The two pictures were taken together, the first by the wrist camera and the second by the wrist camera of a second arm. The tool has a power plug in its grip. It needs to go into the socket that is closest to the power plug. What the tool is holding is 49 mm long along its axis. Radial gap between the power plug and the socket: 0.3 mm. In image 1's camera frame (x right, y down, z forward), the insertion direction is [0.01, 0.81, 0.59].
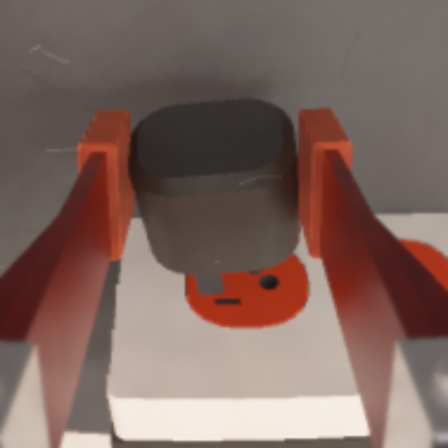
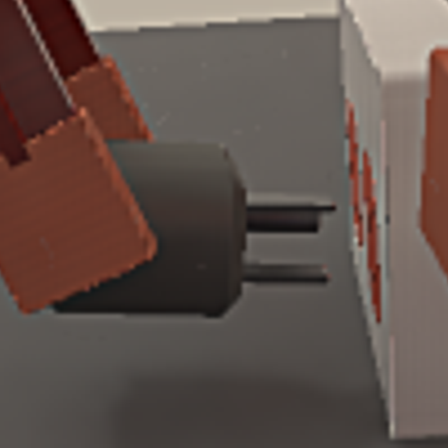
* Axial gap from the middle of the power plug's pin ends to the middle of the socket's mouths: 8.5 mm
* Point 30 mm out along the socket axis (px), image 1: (249, 199)
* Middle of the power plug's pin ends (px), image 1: (232, 270)
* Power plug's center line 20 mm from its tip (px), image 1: (223, 222)
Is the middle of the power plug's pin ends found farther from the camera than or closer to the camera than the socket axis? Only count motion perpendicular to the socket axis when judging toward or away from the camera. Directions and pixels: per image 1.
Closer
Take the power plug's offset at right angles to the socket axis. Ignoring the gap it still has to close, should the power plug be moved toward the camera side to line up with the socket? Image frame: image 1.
No
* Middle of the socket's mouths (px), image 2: (371, 236)
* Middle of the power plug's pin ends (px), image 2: (324, 230)
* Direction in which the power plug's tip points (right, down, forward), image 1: [0.12, 0.71, 0.69]
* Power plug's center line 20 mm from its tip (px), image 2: (211, 227)
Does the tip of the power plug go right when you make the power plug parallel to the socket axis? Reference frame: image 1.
No
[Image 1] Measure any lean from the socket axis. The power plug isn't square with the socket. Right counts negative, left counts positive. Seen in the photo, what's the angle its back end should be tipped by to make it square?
-5.8°
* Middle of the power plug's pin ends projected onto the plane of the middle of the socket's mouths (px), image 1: (231, 291)
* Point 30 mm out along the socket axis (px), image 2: (204, 248)
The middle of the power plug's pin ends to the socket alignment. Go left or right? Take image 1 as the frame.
Right
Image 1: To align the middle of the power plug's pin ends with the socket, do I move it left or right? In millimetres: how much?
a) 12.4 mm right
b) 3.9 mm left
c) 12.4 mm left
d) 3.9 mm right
d
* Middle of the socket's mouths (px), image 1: (246, 282)
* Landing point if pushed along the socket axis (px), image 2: (372, 227)
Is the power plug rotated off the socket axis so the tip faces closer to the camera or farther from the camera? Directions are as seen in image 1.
Farther
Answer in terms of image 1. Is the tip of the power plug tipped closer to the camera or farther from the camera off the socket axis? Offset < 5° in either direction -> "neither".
Farther
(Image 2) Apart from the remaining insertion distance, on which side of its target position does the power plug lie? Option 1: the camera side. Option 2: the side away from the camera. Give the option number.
1
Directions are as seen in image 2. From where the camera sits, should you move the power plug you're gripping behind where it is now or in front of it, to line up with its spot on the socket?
Behind
